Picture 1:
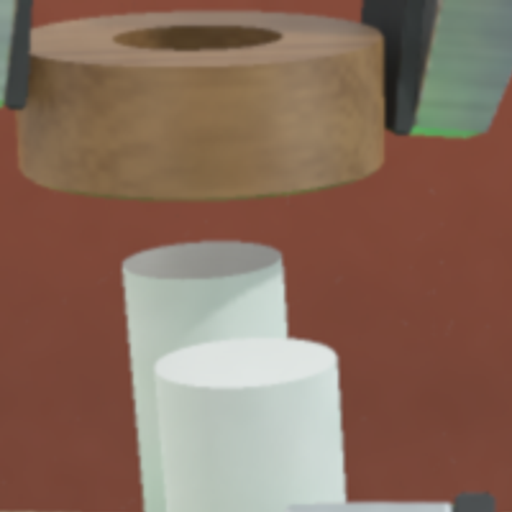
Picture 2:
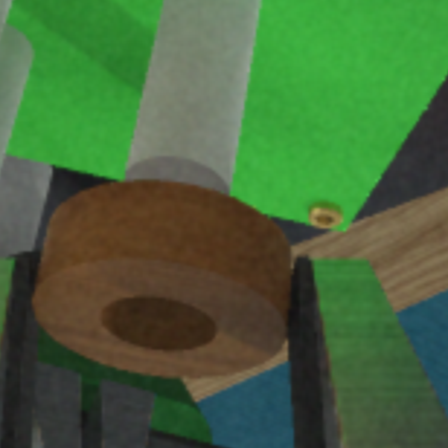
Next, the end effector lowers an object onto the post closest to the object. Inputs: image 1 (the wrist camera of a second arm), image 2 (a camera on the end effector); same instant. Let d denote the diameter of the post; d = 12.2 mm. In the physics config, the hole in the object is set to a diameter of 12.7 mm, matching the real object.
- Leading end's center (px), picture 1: x=203, y=164
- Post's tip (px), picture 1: x=202, y=260
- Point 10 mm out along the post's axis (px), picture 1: x=192, y=130
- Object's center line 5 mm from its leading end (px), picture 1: x=200, y=98
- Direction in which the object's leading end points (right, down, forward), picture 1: [0.00, 0.93, 0.37]
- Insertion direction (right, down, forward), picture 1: [0.03, 0.92, 0.38]
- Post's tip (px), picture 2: x=176, y=189
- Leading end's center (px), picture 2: x=169, y=250
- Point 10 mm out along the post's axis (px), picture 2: x=162, y=263
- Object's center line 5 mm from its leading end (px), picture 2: x=163, y=288
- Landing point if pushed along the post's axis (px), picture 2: x=179, y=195
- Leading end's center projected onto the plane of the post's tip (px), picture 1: x=211, y=262

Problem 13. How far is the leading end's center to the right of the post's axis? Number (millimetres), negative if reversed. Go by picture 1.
1

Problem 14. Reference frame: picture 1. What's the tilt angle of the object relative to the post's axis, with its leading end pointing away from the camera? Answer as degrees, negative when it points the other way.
0
